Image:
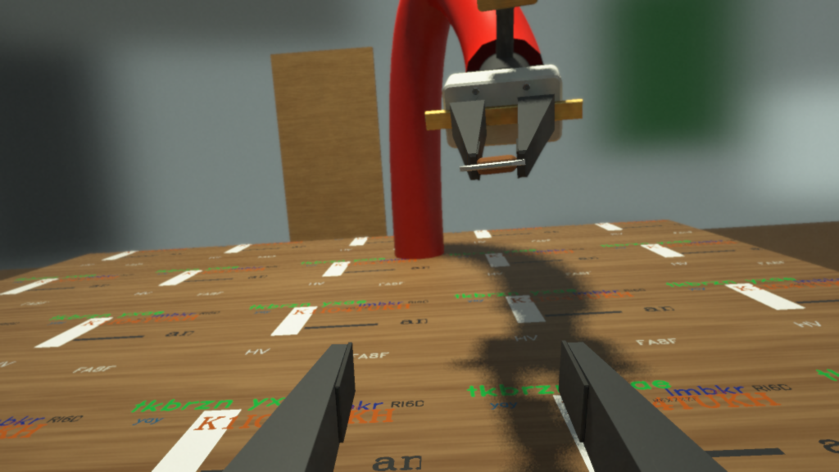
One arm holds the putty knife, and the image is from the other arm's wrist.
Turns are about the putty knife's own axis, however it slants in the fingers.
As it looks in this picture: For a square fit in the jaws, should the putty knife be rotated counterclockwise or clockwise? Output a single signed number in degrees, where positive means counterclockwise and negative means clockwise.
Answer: -2.9
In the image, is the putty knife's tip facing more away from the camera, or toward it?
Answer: toward
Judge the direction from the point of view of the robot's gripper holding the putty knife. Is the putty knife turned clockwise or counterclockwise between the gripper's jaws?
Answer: clockwise
